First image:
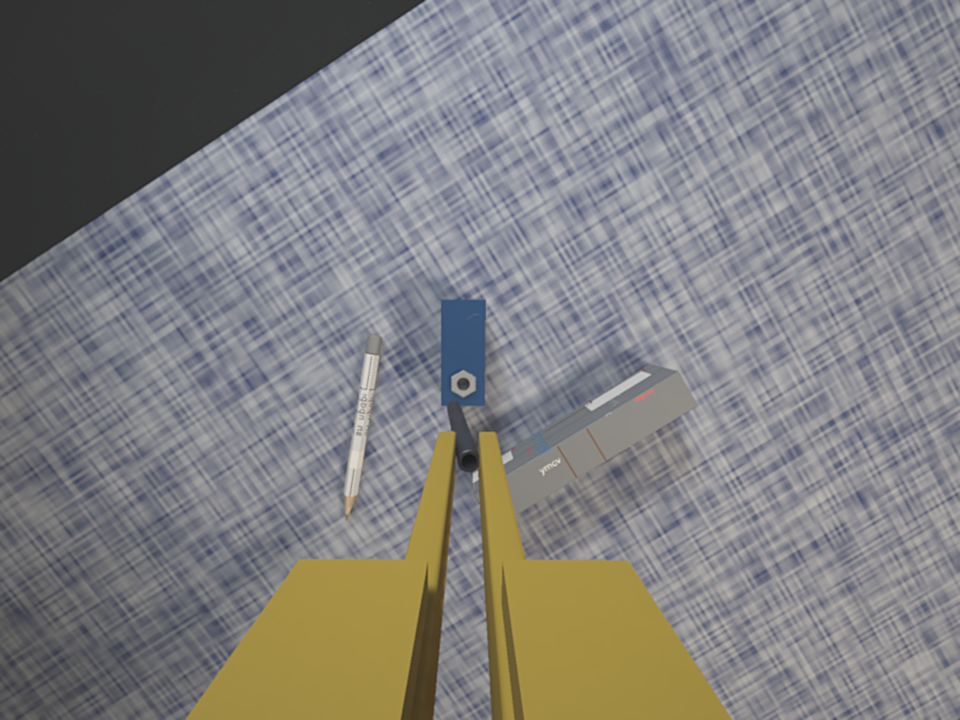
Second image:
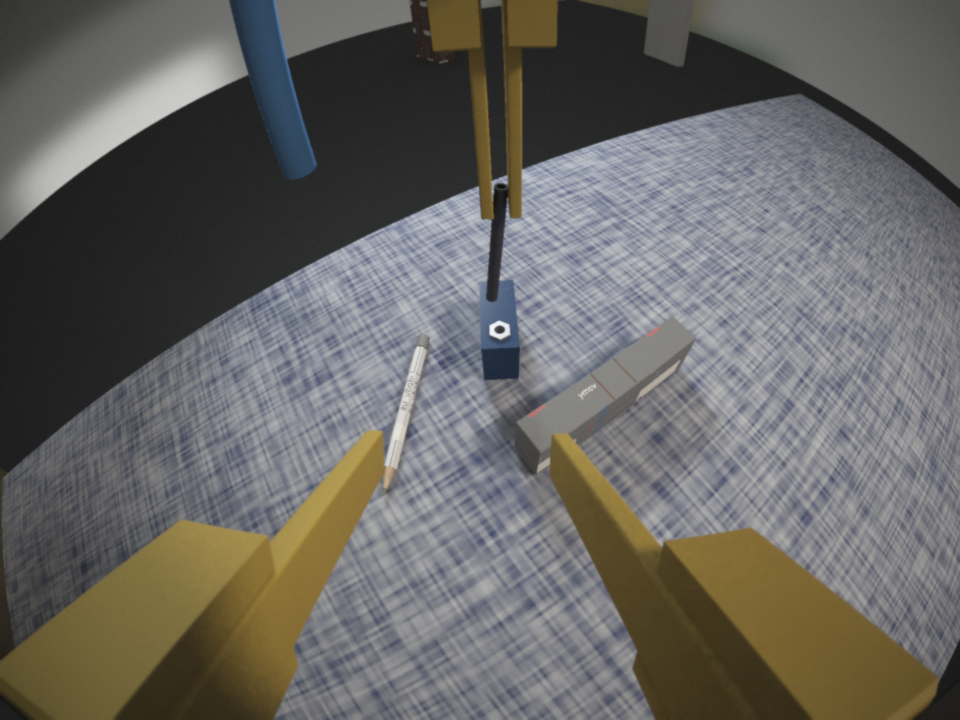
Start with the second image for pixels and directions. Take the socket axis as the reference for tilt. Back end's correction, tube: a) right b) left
b
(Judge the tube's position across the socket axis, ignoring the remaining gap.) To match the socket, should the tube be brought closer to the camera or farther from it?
Farther
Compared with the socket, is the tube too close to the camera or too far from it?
Too close
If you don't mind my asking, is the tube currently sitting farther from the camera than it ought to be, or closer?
closer
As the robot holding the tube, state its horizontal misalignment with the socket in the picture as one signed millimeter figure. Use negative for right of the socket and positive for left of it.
+3.7 mm
